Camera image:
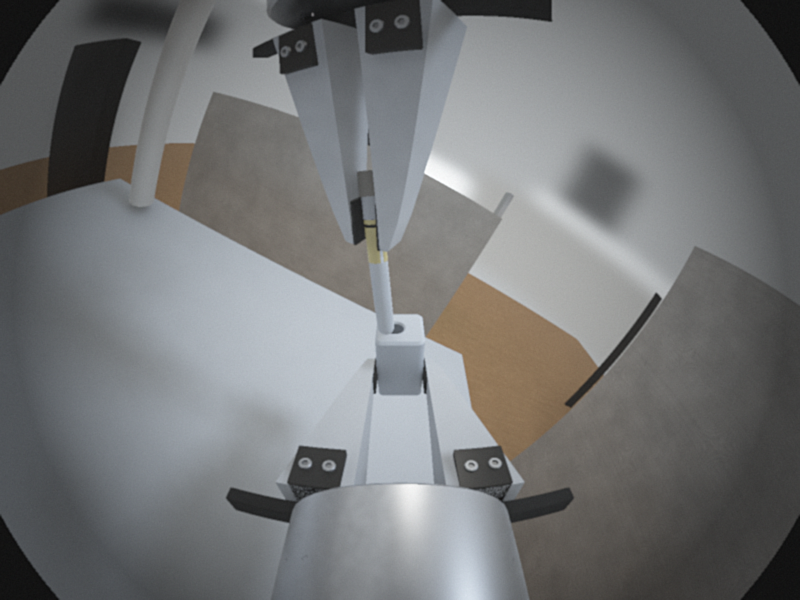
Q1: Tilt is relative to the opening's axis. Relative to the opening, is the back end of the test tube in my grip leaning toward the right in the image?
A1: No
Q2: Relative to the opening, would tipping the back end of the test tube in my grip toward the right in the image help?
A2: Yes
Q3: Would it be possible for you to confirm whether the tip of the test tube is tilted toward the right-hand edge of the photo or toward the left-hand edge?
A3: It is tilted toward the right-hand edge.
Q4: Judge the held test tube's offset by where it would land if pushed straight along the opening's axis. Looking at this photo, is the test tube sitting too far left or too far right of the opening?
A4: It's sitting too far left.
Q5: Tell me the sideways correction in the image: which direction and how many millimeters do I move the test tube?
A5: Right, 4 mm
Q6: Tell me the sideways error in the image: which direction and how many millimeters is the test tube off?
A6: Left, 4 mm
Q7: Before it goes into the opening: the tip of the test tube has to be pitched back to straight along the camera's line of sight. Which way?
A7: Away from the lens
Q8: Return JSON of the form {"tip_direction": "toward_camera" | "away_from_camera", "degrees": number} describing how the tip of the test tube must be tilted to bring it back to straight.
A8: {"tip_direction": "away_from_camera", "degrees": 2.9}
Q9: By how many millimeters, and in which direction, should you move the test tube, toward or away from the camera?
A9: 7 mm away from the camera
